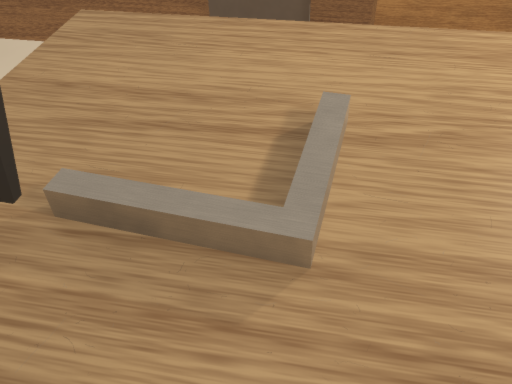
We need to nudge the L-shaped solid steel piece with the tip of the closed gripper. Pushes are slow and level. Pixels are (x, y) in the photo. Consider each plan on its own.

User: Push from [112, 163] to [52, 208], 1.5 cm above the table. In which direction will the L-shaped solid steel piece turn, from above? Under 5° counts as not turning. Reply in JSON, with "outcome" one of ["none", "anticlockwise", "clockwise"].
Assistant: {"outcome": "anticlockwise"}

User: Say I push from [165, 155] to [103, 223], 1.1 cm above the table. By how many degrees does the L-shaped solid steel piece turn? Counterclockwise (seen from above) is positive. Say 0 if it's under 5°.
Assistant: 14

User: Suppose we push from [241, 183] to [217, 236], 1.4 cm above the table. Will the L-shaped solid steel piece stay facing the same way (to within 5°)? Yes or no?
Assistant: Yes
